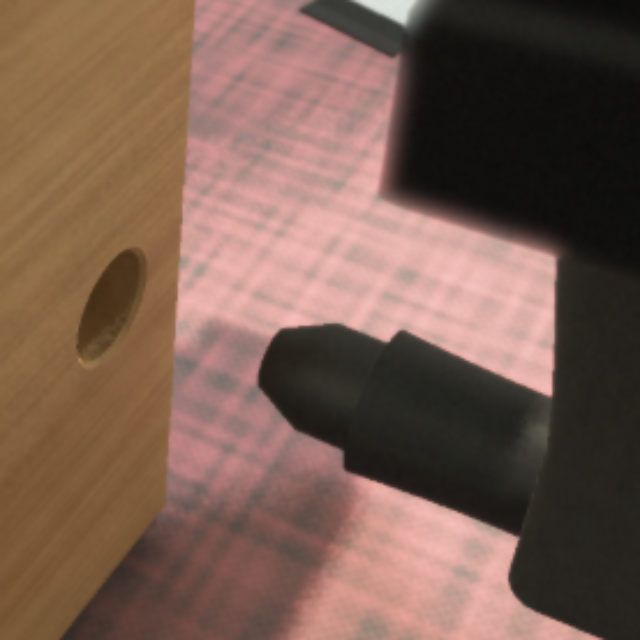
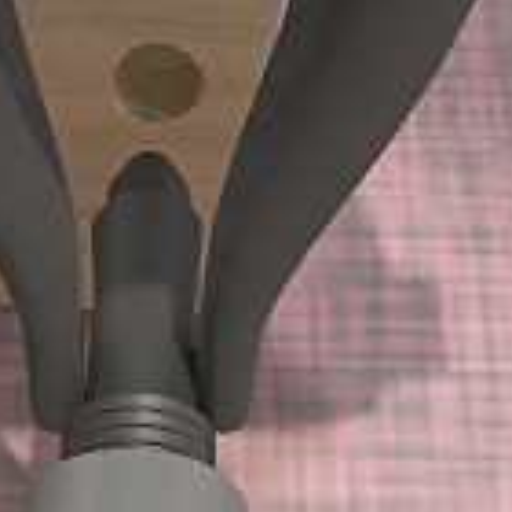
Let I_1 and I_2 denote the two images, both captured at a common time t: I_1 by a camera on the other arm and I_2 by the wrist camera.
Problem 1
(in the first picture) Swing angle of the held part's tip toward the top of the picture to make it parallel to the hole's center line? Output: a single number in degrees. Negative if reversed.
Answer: 1
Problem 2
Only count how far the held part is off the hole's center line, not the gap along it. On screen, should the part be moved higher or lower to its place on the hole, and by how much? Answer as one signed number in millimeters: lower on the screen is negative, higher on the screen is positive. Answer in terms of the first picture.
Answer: -2 mm
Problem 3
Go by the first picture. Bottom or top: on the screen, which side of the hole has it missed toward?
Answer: top
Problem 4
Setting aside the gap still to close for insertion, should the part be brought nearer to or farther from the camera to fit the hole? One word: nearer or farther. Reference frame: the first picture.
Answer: farther
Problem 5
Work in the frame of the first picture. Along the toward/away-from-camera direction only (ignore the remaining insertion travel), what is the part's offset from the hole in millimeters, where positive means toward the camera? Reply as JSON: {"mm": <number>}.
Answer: {"mm": 2}
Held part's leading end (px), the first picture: [272, 357]
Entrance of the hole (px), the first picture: [112, 308]
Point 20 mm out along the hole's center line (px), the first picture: [289, 386]
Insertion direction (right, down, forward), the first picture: [-0.82, -0.35, 0.46]
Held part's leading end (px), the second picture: [149, 170]
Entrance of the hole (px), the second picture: [157, 86]
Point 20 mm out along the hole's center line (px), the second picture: [148, 199]
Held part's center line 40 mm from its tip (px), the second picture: [138, 432]
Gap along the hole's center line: 18 mm
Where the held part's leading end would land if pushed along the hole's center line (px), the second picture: [157, 69]
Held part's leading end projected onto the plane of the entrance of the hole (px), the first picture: [113, 288]
